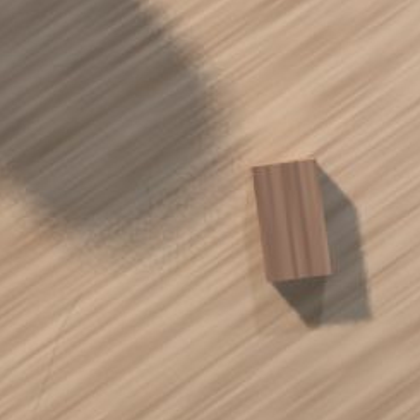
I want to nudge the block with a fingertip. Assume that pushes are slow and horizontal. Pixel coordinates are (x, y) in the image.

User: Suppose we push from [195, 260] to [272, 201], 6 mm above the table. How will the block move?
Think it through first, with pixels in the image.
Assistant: In the image, it goes mostly right.
The center of mass is at [290, 218].
The push's line passes above the center of mass.
Pushing right, above the center of mass, turns it clockwise.
Answer: It slides, and turns clockwise by about 35° (seen from above).
